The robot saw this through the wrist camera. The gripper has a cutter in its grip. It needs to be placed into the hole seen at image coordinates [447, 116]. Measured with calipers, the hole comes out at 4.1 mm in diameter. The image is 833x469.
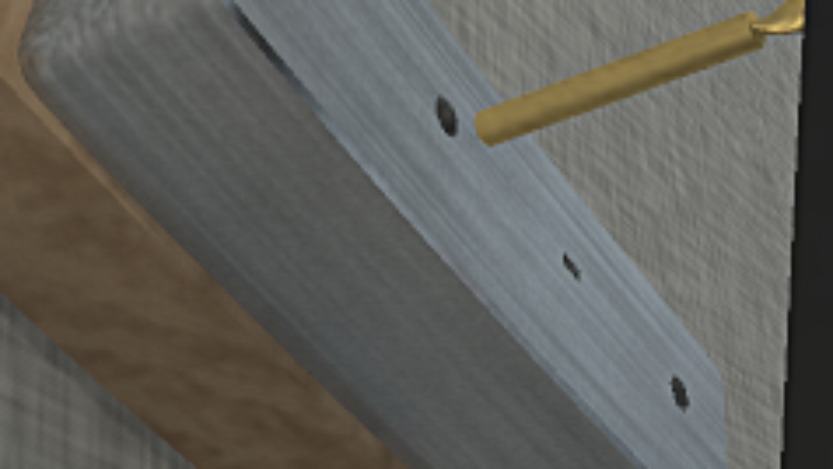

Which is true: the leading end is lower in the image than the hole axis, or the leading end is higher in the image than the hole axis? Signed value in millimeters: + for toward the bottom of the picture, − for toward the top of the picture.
2.3
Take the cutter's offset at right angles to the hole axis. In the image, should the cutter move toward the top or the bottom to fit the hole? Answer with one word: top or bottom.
top
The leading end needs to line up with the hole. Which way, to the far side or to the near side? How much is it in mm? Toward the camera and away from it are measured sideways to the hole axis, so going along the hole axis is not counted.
Far side, 12.4 mm
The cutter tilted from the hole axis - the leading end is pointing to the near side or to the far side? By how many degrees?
0°
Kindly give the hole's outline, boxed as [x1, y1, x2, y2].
[436, 97, 458, 136]
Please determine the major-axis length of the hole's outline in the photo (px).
42 px
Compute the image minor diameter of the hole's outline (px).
17 px
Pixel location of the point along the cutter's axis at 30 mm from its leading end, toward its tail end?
(784, 19)
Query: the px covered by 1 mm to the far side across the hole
4.3
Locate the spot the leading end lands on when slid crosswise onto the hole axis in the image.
(522, 88)
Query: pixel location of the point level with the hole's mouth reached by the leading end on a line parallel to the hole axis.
(402, 159)
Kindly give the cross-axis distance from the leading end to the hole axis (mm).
12.6 mm
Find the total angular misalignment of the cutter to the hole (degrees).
0°
